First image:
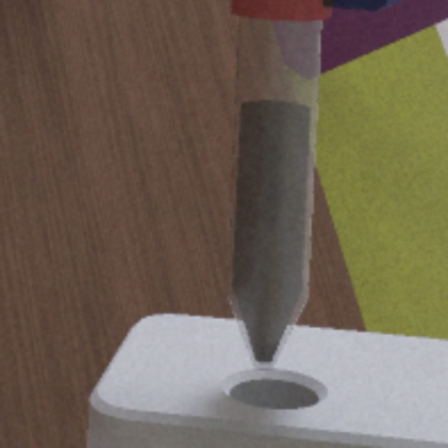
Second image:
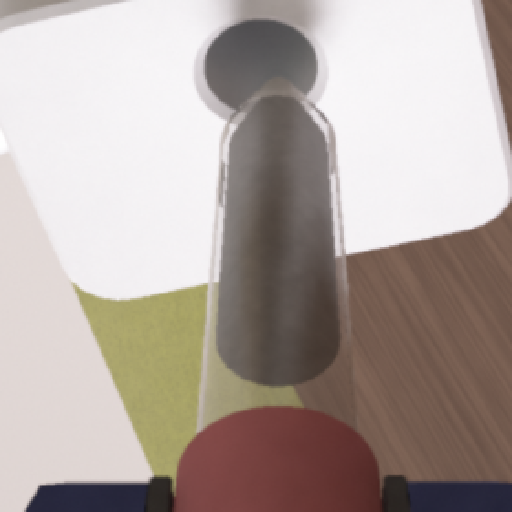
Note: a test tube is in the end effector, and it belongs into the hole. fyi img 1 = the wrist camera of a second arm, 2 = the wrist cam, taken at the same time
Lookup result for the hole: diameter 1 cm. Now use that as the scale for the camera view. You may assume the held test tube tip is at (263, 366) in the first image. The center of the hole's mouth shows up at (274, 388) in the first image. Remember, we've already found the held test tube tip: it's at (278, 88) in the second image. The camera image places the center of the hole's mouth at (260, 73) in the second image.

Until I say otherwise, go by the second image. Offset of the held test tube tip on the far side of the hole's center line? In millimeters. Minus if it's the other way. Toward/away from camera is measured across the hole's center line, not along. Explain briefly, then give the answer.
The second image: tip at (278, 88), hole at (260, 73)
The first image: tip at (263, 366), hole at (274, 388)
Let g be the gap along the axis, d the offset away from the second image's camera, and s the offset to the right in the second image
s ≈ 1.5 mm
In the second image it looks 1.2 mm out along the axis: 0.56 g + 0.83 d - 0.01 s = 1.2
In the first image it looks 2.2 mm out along the axis: 0.94 g + 0.34 d + 0.11 s = 2.2
Solving: g = 2.2 mm, d = 0.0 mm
Final answer: 0.0
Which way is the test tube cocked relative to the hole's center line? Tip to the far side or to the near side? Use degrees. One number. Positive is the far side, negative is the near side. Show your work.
Tip at (278, 88)
30 mm back along its center line: (278, 349)
If it were straight, that would be at (285, 364)
The difference has a component of 14.4 px to the near side
At about 11.62 px/mm, that's 14.4 / 11.62 = 1.2 mm
Its rear end leans asin(1.2 / 30) = 2° that way, so its tip points to the far side
Final answer: 2
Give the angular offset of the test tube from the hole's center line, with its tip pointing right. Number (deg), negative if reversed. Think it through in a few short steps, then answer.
Tip at (278, 88)
30 mm back along its center line: (278, 349)
If it were straight, that would be at (285, 364)
The difference has a component of 6.8 px left
At about 16.19 px/mm, that's 6.8 / 16.19 = 0.4 mm
Its rear end leans asin(0.4 / 30) = 1° that way, so its tip points right
Final answer: 1
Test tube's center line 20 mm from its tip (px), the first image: (271, 189)
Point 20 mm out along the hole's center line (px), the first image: (283, 208)
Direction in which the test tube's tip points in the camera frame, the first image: [-0.04, 1.00, 0.04]
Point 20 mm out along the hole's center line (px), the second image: (261, 231)
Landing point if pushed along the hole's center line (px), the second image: (278, 74)
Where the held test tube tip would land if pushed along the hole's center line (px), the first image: (262, 385)
